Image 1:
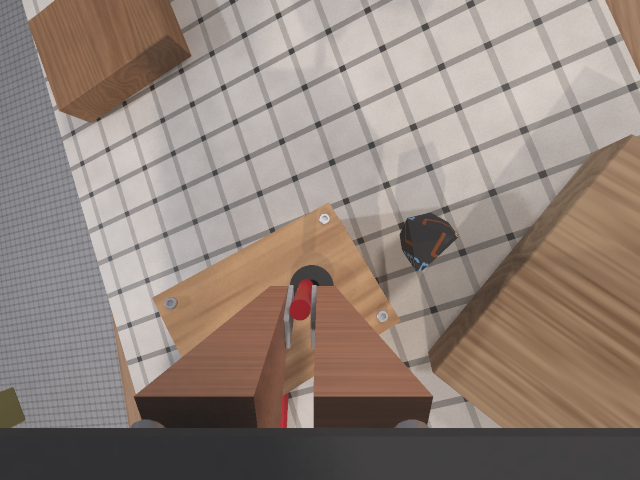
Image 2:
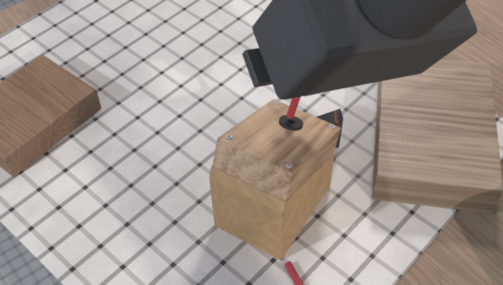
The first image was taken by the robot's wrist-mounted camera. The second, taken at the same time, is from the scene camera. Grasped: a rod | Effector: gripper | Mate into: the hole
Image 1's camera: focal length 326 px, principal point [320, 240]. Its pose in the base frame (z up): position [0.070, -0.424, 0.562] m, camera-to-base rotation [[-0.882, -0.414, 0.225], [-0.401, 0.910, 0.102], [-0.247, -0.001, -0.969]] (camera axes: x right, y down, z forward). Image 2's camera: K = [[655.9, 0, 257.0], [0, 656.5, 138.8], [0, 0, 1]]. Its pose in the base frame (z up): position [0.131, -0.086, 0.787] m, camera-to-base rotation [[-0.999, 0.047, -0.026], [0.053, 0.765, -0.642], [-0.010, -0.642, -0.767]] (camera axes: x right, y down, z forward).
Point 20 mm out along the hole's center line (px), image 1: [315, 283]
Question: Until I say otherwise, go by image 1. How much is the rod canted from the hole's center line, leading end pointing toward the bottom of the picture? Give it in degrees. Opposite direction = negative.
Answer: -11.9
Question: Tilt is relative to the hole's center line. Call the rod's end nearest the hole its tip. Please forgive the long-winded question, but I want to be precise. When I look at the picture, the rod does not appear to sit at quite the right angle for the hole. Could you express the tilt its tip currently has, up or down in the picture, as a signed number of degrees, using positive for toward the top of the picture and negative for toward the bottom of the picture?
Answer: +11.9°
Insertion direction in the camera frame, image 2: [-0.18, 0.84, 0.51]
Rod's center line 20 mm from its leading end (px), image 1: [303, 296]
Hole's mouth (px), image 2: [291, 121]
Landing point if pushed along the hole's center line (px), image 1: [305, 287]
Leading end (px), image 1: [306, 286]
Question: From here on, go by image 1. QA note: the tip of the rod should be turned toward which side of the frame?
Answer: Left
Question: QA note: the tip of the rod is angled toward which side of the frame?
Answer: Right
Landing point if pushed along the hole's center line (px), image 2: [288, 121]
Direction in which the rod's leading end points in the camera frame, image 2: [-0.22, 0.70, 0.68]
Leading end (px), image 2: [290, 115]
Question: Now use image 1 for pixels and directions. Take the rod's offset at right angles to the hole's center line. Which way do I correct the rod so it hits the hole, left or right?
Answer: right
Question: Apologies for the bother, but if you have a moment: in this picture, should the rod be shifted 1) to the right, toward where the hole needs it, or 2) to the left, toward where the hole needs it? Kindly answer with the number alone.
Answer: 1
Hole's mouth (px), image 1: [311, 287]
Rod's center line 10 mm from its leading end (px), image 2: [293, 105]
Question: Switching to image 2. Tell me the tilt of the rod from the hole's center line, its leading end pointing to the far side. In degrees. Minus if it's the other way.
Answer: 12.1
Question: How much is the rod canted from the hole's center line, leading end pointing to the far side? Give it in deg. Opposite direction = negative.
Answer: 12.1
